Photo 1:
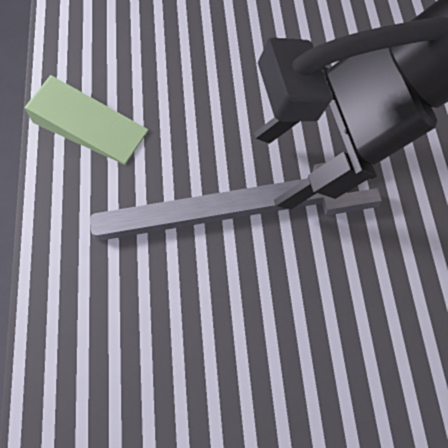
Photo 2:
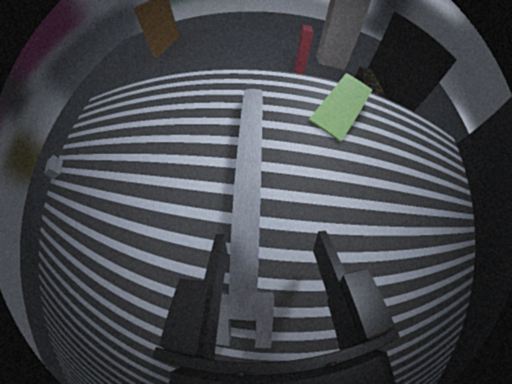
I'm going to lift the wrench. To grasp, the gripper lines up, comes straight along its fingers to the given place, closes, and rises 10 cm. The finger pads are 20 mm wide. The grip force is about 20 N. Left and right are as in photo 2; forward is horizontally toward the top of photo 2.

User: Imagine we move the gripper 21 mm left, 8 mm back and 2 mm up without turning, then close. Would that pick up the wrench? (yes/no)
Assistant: no

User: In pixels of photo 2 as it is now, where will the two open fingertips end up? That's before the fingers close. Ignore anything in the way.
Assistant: [197, 252] and [287, 253]

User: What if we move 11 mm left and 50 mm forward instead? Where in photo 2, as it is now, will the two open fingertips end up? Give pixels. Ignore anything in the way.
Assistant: [215, 177] and [297, 176]
